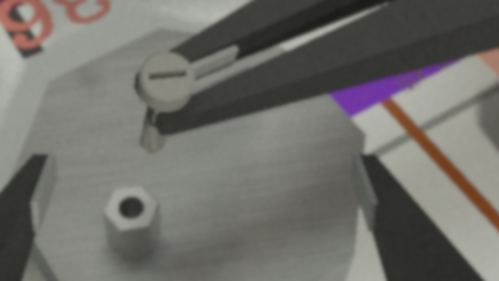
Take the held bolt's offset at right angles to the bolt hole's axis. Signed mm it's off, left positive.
-5.5 mm
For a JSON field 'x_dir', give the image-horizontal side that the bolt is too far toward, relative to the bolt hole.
right
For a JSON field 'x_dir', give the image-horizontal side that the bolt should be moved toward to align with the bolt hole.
left
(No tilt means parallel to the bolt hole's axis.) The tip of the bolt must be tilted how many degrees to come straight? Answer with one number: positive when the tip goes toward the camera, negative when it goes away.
+12°
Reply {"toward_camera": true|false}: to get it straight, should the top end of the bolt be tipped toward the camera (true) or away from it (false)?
{"toward_camera": false}
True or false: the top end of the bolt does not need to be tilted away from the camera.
False
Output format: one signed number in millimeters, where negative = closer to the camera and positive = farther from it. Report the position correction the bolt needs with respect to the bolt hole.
-1.8
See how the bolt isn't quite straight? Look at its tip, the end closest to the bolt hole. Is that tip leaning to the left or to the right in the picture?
Left
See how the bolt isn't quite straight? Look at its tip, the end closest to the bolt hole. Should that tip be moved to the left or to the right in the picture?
Right
